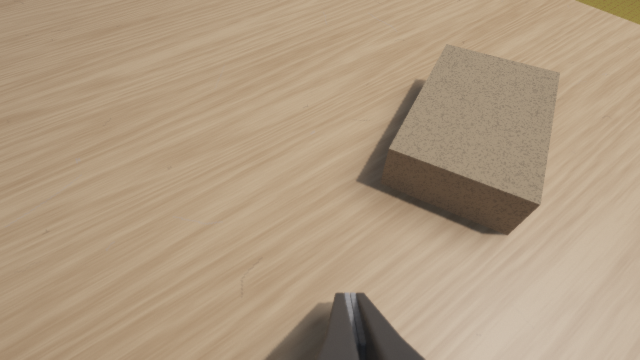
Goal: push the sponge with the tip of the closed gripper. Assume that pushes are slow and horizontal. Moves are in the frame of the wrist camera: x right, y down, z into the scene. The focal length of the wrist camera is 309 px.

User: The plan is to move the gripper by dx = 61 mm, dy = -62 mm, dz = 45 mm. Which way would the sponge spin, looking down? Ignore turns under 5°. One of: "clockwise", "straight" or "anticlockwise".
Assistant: straight
